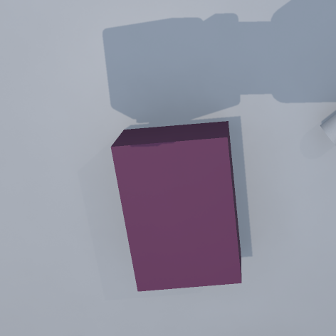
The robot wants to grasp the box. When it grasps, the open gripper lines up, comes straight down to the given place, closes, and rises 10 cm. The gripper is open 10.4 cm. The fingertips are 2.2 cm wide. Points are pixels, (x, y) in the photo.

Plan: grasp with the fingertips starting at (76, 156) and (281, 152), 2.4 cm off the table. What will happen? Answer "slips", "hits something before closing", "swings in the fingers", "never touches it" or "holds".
holds
